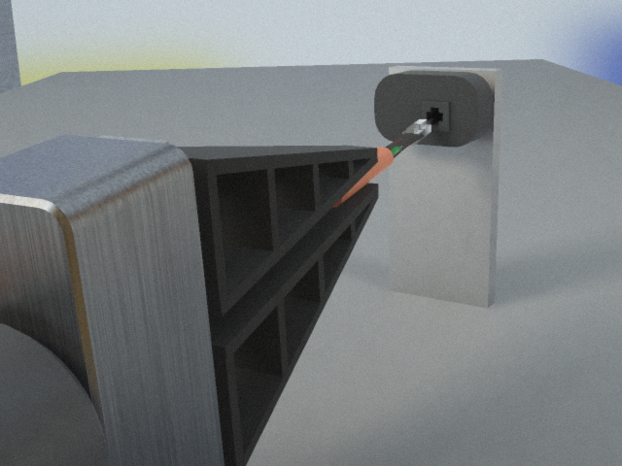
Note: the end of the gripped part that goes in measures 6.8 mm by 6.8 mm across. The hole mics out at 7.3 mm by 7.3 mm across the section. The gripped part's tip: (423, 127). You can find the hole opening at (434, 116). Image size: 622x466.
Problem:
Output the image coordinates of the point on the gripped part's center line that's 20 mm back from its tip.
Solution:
(406, 139)
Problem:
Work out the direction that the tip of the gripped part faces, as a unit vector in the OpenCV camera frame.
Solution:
[0.44, -0.35, 0.83]
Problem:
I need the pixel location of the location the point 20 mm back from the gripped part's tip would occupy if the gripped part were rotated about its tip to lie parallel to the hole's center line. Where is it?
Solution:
(401, 134)
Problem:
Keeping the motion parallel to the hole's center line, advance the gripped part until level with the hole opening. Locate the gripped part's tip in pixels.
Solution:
(429, 125)
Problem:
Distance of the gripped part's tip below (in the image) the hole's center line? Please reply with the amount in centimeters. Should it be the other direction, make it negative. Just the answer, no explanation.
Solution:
+0.26
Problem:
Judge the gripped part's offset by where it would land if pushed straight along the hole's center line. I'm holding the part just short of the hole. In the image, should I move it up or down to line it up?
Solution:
up
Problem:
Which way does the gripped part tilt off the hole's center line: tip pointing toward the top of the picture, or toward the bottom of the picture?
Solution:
up
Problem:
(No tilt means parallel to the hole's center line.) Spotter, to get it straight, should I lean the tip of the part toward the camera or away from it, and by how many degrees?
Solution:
Toward the camera, 3°
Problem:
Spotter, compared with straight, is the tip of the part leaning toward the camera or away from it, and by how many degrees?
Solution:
Away from the camera, 3°
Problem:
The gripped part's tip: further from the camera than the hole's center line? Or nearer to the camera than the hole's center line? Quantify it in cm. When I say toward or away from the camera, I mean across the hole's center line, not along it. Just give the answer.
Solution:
0.36 cm further
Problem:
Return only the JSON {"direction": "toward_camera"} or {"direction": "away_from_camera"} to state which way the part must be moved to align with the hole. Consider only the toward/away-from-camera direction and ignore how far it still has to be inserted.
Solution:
{"direction": "toward_camera"}
